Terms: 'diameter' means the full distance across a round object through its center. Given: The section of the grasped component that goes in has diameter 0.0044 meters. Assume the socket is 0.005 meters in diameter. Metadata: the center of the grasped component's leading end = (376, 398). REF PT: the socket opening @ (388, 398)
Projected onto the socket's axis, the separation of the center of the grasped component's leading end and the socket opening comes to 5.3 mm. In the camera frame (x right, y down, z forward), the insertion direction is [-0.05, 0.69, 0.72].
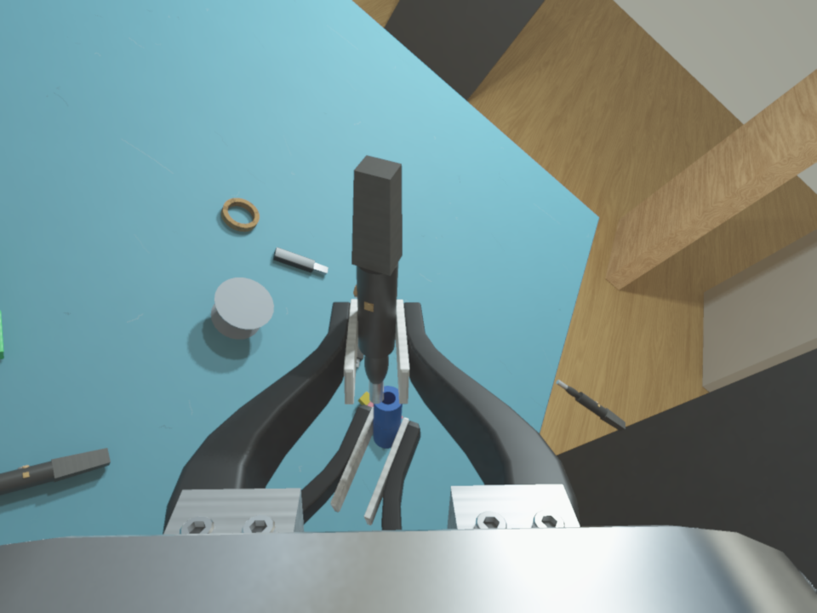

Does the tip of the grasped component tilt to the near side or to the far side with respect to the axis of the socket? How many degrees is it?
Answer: 0 degrees

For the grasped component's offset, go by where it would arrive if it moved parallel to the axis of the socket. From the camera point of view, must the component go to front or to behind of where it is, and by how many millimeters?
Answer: To behind, 3.7 mm

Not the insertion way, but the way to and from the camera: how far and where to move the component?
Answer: 3.7 mm farther from the camera

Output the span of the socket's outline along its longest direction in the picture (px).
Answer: 16

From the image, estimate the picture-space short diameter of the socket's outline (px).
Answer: 13

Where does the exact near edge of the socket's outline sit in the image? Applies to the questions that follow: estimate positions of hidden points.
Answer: (387, 404)

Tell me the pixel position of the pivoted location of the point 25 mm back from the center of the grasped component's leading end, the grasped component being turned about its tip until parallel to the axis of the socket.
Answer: (376, 346)

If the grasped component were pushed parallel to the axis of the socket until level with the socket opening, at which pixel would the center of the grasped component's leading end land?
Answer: (376, 407)

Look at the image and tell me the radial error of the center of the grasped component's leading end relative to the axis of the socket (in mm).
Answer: 5.2
